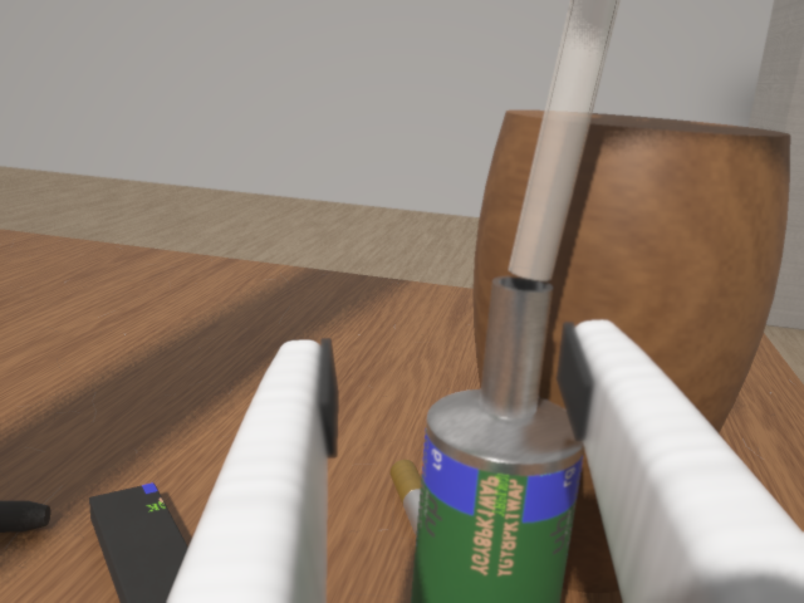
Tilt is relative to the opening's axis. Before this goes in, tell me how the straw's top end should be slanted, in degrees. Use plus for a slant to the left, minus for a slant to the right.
+6°
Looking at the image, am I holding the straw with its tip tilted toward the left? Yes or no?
Yes
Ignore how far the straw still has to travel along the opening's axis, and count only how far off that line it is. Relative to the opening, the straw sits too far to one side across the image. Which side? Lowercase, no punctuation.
right
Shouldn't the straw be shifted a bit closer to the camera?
Yes
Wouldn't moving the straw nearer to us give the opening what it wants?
Yes
